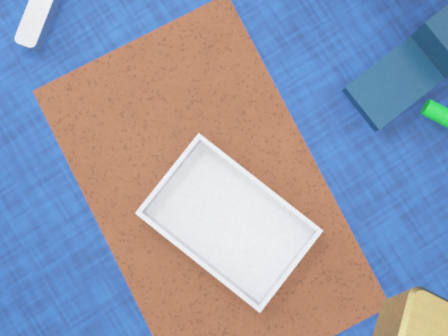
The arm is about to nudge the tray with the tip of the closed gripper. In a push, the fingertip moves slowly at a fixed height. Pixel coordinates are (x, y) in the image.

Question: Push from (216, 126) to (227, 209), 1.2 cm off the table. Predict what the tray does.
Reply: It slides, and turns counterclockwise by about 15° (seen from above).
